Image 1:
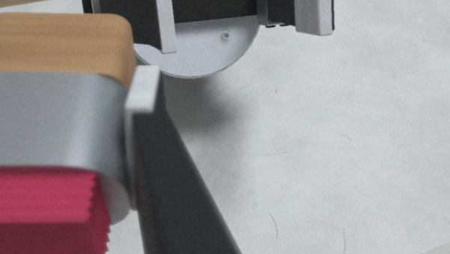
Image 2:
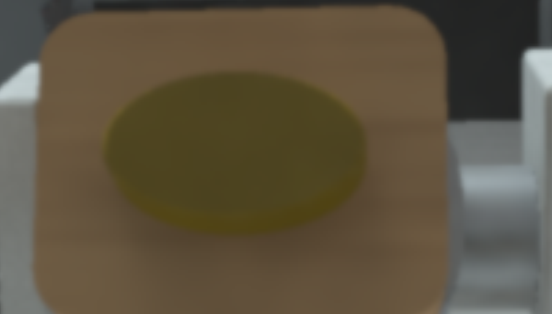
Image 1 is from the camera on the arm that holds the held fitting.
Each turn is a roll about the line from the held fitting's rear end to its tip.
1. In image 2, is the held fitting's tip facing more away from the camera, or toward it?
Toward
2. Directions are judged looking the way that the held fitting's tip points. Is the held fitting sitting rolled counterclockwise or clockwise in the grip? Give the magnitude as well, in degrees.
0 degrees
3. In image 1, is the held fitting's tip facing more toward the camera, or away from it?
Away
